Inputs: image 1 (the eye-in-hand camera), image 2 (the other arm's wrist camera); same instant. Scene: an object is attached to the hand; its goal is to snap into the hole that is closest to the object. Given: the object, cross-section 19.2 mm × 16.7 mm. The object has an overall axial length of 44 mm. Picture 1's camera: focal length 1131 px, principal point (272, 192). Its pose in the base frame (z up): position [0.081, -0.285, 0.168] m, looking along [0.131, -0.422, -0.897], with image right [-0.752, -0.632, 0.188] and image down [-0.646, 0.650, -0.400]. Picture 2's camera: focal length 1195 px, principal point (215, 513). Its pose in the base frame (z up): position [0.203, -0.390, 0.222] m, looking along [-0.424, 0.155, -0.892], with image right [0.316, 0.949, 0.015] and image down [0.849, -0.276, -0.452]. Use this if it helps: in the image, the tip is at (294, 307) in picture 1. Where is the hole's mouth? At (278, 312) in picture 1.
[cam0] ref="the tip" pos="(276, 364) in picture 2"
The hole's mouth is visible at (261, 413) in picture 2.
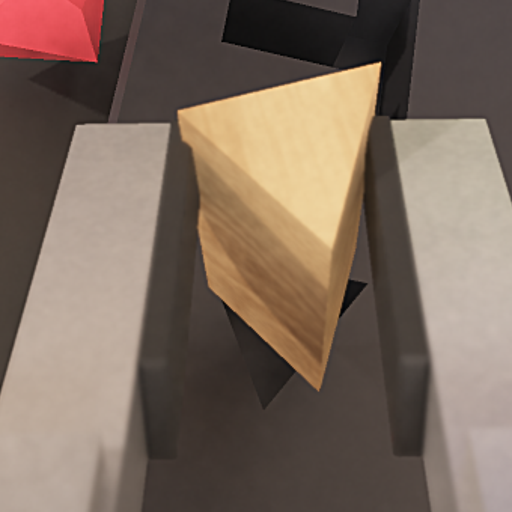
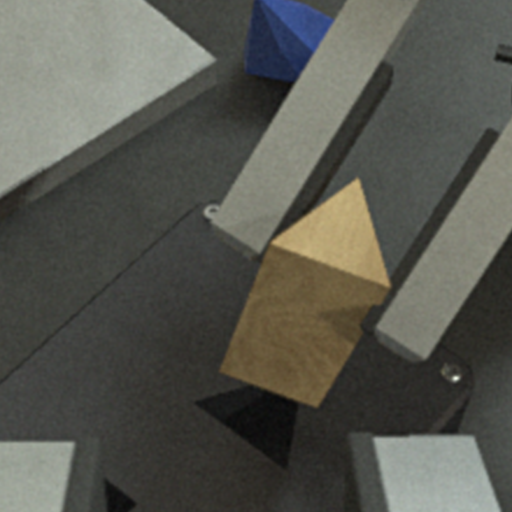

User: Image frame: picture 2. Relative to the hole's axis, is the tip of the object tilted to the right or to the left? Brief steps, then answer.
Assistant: Tip at (276, 364)
30 mm back along its center line: (316, 282)
If it were straight, that would be at (287, 260)
The difference has a component of 30.9 px to the right
At about 6.15 px/mm, that's 30.9 / 6.15 = 5.0 mm
Its rear end leans asin(5.0 / 30) = 10° that way, so its tip points to the left
So: left

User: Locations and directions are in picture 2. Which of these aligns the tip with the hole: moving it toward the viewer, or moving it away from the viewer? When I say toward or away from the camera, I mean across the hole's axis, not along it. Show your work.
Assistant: Picture 2: tip at (276, 364), hole at (261, 413)
Picture 1: tip at (294, 307), hole at (278, 312)
Let g be the gap along the axis, d the offset away from picture 2's camera, and s the offset to the right in picture 2
s ≈ 2.0 mm
In picture 2 it looks 9.3 mm out along the axis: 0.53 g + 0.85 d - 0.01 s = 9.3
In picture 1 it looks 1.5 mm out along the axis: 0.36 g - 0.52 d - 0.78 s = 1.5
Solving: g = 12.8 mm, d = 3.0 mm
So: toward

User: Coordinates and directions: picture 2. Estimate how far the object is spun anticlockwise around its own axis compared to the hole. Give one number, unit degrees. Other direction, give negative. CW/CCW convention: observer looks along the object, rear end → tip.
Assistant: 23

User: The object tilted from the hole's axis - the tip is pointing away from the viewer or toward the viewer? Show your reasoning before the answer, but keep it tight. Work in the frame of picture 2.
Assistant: Tip at (276, 364)
30 mm back along its center line: (316, 282)
If it were straight, that would be at (287, 260)
The difference has a component of 16.7 px toward the viewer
At about 4.91 px/mm, that's 16.7 / 4.91 = 3.4 mm
Its rear end leans asin(3.4 / 30) = 7° that way, so its tip points away from the viewer
So: away
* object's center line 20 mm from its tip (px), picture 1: (295, 244)
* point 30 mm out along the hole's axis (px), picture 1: (330, 230)
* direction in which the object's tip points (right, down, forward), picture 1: [0.01, 0.43, 0.90]
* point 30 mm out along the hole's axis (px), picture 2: (269, 321)
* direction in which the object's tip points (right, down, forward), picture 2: [-0.17, 0.32, 0.93]
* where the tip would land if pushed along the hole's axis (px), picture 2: (272, 401)
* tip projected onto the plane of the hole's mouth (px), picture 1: (274, 337)
